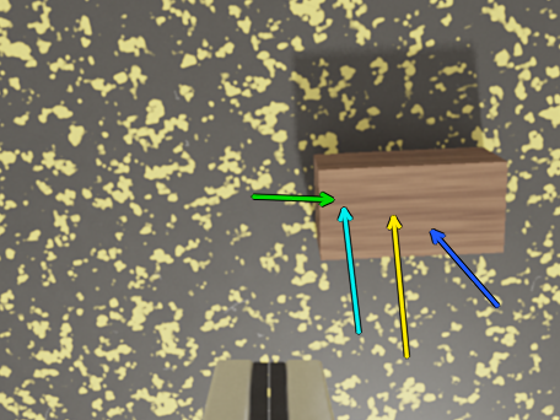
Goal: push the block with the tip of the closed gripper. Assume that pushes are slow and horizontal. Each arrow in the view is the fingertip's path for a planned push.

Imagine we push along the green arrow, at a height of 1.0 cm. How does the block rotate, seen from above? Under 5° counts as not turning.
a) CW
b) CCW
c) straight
c
